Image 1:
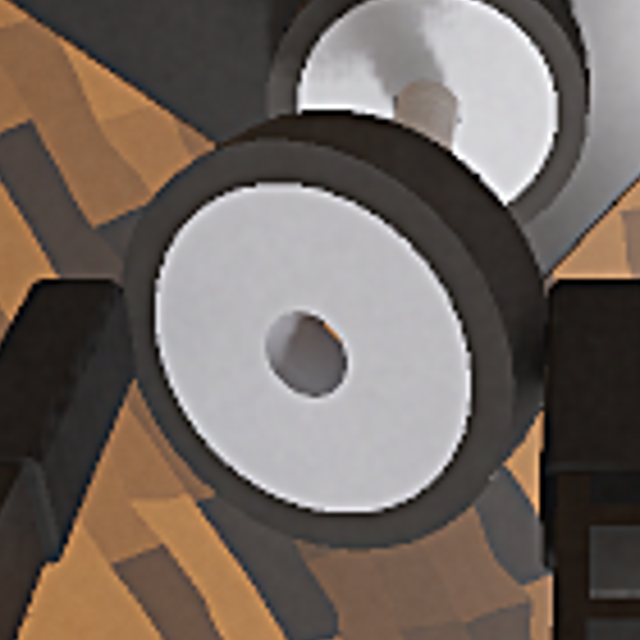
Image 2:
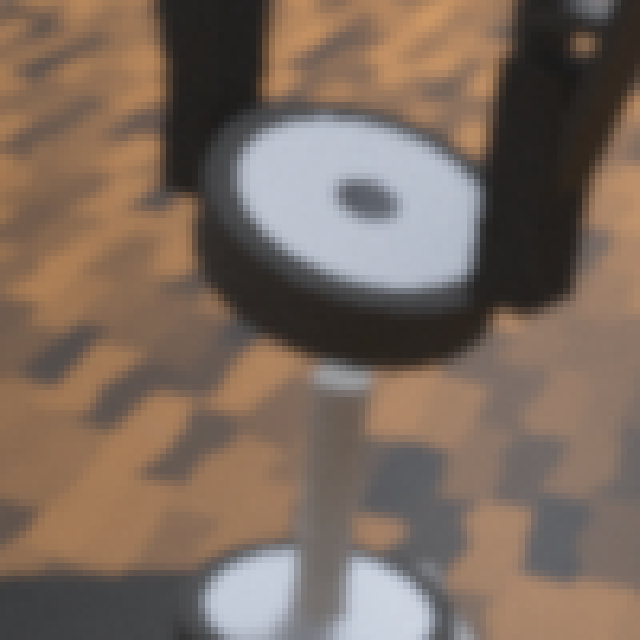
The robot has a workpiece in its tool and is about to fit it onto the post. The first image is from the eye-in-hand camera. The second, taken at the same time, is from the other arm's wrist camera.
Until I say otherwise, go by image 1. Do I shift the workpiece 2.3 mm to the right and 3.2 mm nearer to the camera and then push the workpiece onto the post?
No. That move goes the wrong way. Tilt the workpiece's tail end 19.9° to the right and 3.3° further from the camera, pivoting on its leading end. Move the workpiece 2.3 mm to the right and 3.2 mm further from the camera. Then push it straight on.

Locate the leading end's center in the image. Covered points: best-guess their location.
[358, 310]

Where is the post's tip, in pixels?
[394, 255]

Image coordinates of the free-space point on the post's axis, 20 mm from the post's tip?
[372, 360]

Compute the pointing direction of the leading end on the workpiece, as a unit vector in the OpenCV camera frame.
[0.31, -0.37, 0.87]

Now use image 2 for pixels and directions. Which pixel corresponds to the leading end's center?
[345, 266]

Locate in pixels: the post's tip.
[342, 377]

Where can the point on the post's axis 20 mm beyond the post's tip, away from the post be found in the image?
[356, 234]

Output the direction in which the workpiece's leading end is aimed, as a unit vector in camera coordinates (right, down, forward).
[-0.24, 0.67, 0.70]

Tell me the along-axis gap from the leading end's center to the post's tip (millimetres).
17.0

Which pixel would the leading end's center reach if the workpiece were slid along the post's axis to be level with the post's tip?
[333, 388]

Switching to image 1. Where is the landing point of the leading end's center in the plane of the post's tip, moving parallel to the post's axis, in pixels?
[378, 224]
